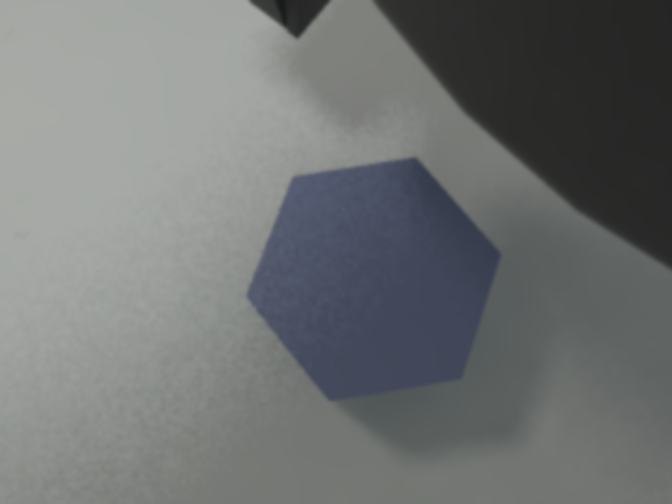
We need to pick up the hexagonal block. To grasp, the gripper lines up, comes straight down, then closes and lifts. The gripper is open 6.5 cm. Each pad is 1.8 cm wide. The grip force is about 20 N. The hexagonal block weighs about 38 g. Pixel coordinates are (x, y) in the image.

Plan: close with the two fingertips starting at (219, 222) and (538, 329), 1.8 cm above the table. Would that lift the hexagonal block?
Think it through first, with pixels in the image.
Way in: clear.
The fingers overlap it by 1.1 cm from their tips.
Width at the pads: 4.0 cm
Once gripped, the pads press on it head-on.
Weight: about 38 g
Center of mass: (367, 282), 0.1 cm horizontally from the middle of where it's gripped
The pads can hold that.
Answer: Yes
